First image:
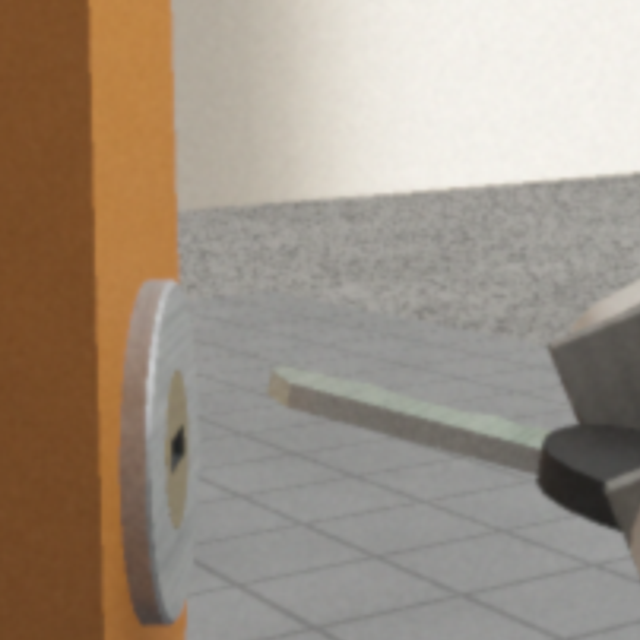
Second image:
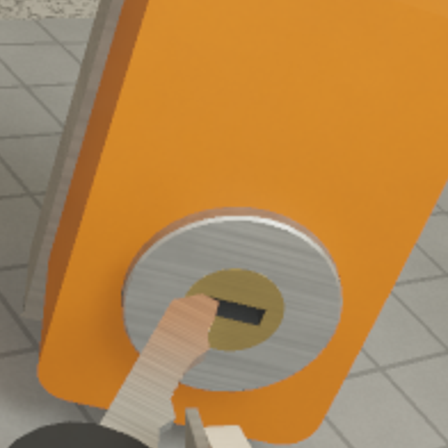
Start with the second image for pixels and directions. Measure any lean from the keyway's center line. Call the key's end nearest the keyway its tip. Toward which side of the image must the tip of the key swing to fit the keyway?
Left

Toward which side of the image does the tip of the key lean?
Right

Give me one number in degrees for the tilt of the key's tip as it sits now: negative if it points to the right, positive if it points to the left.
-23°

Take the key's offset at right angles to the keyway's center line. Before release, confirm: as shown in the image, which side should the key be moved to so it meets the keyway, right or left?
Right

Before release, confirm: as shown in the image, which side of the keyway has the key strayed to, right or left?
Left

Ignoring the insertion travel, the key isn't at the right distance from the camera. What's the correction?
Move it farther from the camera.

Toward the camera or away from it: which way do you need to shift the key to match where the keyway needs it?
Away

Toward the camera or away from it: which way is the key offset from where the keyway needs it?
Toward

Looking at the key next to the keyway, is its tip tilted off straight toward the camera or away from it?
Its tip is tilted off toward the camera.

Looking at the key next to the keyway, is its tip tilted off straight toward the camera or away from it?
Its tip is tilted off toward the camera.
